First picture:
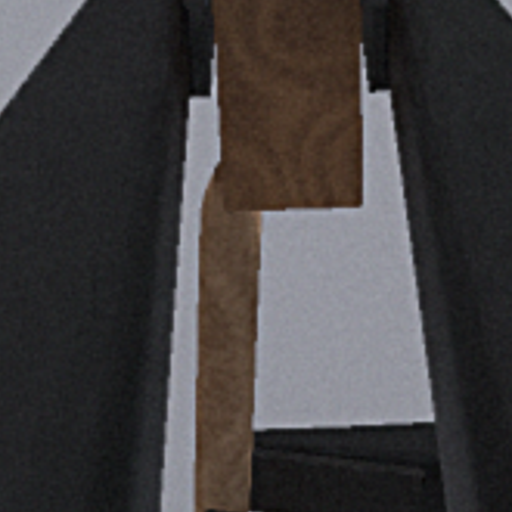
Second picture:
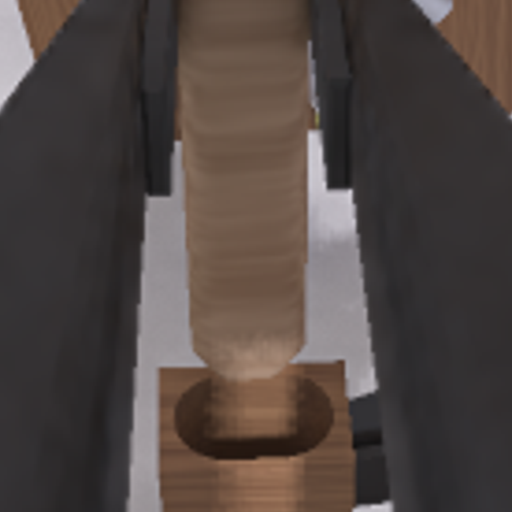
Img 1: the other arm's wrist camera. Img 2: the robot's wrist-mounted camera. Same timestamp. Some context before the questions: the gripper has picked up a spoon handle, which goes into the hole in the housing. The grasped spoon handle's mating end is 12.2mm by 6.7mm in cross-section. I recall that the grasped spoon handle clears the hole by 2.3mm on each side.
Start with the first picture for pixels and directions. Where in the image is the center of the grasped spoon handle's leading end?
(233, 172)

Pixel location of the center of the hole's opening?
(292, 169)

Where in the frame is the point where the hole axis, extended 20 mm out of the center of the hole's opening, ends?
(297, 319)

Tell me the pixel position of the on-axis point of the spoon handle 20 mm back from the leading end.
(227, 323)

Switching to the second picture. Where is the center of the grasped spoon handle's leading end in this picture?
(248, 365)

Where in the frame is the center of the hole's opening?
(253, 415)

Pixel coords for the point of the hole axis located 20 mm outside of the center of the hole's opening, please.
(250, 292)

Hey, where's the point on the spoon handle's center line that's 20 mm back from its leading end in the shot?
(246, 229)

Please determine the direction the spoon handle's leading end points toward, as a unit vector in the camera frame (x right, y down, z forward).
[0.00, 0.86, 0.50]

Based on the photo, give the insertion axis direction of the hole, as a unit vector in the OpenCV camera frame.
[0.00, 0.82, 0.57]

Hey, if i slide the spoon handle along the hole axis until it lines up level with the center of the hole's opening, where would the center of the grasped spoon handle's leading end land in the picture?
(249, 367)

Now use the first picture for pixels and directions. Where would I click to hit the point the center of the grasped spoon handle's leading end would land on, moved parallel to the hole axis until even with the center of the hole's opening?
(232, 170)

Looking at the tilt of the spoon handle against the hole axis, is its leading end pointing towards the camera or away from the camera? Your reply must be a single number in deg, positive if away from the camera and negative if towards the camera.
0

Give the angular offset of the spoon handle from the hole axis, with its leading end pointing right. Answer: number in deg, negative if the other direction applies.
4

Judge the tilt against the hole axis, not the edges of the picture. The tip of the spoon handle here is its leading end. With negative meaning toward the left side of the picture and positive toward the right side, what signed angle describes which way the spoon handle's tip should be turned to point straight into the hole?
-4°
